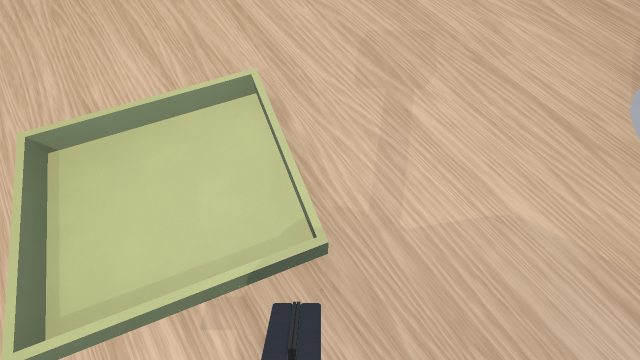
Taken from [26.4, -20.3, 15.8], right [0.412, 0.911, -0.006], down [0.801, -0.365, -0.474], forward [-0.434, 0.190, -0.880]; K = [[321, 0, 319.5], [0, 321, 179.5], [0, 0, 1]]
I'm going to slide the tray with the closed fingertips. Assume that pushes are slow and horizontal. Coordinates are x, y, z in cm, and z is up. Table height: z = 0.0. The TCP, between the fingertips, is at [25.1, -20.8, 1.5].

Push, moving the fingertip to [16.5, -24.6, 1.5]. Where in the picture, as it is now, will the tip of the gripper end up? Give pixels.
[163, 188]

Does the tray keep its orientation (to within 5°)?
Yes.

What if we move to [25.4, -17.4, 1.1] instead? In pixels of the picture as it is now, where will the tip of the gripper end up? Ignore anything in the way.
[374, 296]

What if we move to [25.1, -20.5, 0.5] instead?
[305, 323]

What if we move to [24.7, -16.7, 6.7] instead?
[411, 234]

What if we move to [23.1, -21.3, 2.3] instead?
[267, 279]
